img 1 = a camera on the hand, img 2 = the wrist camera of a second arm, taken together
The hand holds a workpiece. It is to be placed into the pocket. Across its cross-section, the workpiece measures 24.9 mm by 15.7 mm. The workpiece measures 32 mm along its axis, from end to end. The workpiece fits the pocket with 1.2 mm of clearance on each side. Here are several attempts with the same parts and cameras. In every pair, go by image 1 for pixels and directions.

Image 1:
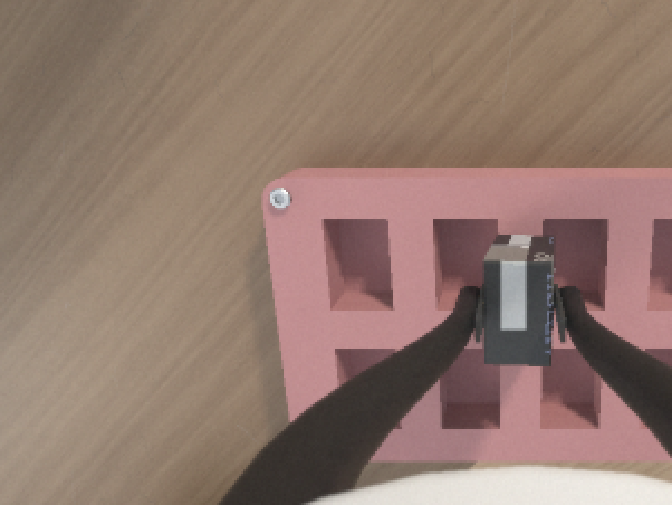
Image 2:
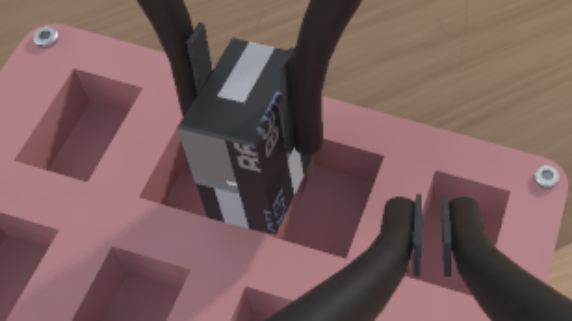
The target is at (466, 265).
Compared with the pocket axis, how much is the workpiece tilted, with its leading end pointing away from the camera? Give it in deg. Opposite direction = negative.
5.0
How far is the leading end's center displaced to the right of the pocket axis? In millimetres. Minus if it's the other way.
16.8
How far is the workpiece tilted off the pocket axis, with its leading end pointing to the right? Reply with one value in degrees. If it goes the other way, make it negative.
4.7
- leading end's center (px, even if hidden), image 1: (525, 278)

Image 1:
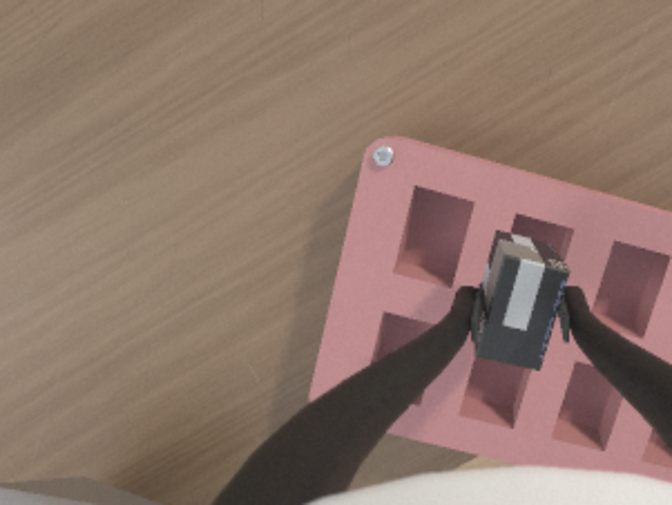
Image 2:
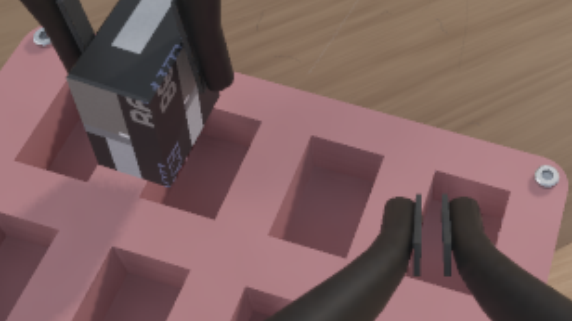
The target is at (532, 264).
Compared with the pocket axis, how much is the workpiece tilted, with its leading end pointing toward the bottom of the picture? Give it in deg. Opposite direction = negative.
0.6
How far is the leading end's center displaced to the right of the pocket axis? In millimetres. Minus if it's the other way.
-6.4
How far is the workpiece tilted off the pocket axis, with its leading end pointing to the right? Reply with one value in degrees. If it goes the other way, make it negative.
-4.1
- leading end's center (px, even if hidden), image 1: (511, 279)

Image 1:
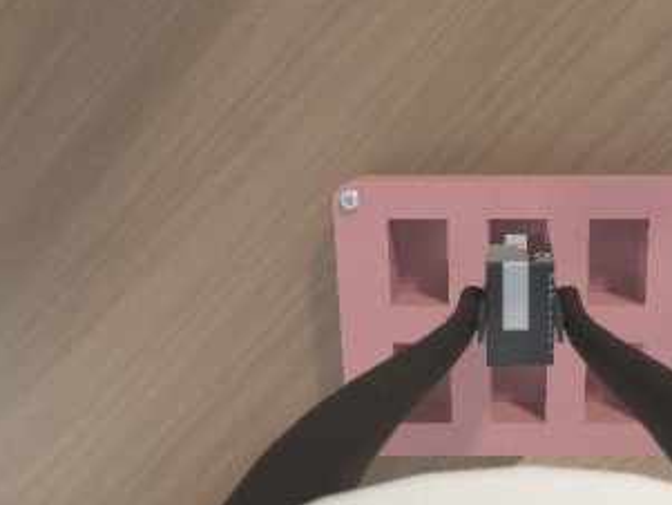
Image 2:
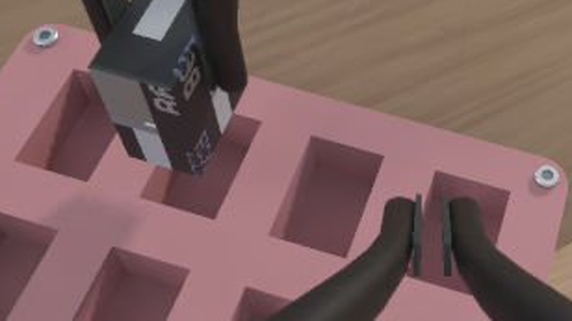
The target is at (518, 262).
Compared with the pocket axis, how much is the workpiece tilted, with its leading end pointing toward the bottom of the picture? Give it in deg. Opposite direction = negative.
0.0
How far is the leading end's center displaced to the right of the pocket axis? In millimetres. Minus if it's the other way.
0.4
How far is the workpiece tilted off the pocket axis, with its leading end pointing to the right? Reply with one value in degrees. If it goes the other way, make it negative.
-0.1
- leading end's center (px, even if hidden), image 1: (519, 278)

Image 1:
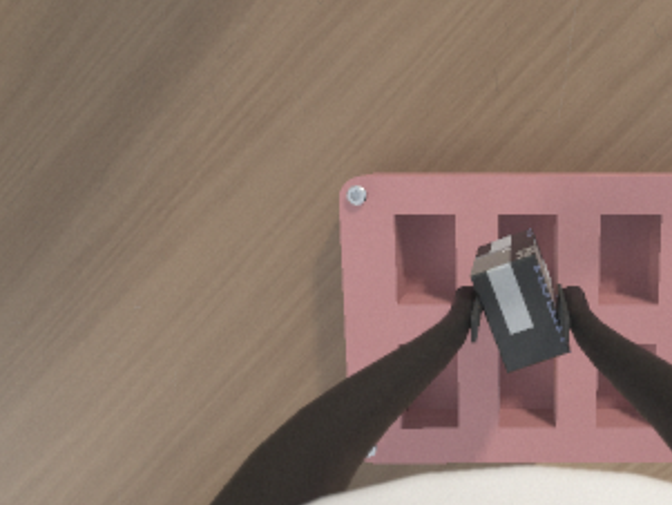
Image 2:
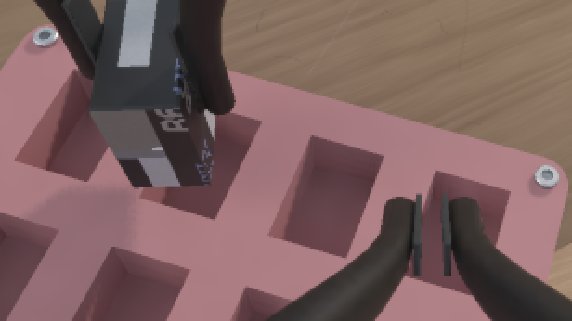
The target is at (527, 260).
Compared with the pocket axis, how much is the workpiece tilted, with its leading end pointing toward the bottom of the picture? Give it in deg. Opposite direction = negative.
-2.9
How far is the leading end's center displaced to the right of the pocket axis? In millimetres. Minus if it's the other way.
-2.3
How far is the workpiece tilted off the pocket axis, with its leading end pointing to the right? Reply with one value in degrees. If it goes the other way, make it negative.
0.3
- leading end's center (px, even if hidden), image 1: (520, 278)

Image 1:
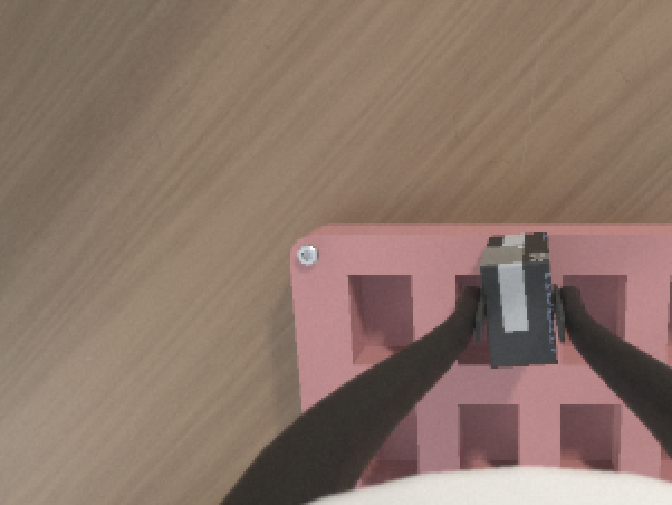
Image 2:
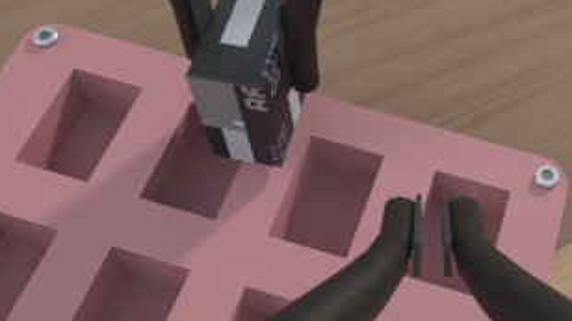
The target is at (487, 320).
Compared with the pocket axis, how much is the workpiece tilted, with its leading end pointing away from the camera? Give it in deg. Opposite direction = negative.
-1.0
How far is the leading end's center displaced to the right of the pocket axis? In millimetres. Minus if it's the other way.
8.9
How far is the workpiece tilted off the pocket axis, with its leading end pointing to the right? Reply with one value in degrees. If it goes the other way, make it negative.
1.6
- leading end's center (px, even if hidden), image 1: (522, 277)
